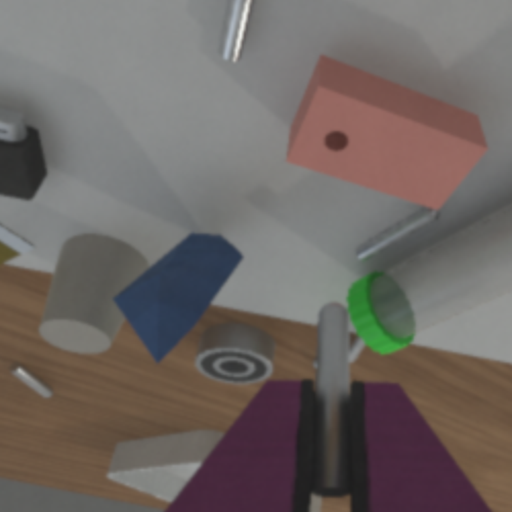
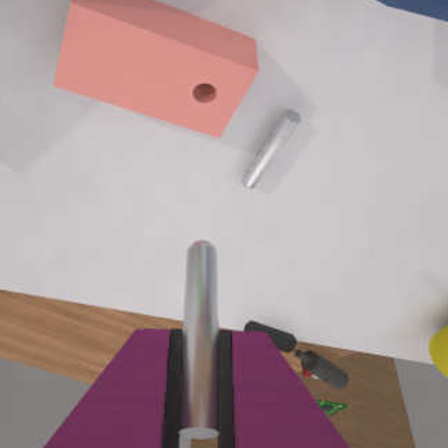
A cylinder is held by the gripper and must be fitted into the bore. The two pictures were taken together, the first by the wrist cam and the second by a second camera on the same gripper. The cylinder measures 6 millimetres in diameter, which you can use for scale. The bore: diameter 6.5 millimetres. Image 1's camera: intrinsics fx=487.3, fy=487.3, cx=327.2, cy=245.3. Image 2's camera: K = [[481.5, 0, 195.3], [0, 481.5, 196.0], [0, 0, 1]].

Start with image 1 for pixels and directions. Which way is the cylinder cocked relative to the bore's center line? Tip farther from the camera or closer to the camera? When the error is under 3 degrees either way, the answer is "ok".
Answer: ok

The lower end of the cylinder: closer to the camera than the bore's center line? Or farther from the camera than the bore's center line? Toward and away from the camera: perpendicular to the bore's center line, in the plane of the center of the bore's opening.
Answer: Farther
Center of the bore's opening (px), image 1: [336, 141]
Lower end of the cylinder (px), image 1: [333, 304]
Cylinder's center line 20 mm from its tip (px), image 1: [332, 401]
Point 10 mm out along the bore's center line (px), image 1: [336, 166]
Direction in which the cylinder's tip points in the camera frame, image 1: [0.02, -0.76, 0.65]
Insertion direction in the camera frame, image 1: [0.02, -0.76, 0.65]
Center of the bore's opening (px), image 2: [204, 93]
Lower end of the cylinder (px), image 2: [202, 242]
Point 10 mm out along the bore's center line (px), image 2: [204, 117]
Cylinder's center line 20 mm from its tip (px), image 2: [200, 340]
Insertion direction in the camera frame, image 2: [0.02, -0.76, 0.65]
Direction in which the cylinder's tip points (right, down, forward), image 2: [0.02, -0.76, 0.65]
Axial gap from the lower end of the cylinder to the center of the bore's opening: 50 mm
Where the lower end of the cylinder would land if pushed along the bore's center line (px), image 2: [204, 86]
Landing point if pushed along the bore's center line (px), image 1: [336, 147]

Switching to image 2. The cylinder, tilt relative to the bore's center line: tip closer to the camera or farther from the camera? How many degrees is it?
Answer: 0 degrees

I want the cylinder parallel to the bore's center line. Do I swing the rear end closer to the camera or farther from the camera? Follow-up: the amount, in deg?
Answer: 0 degrees
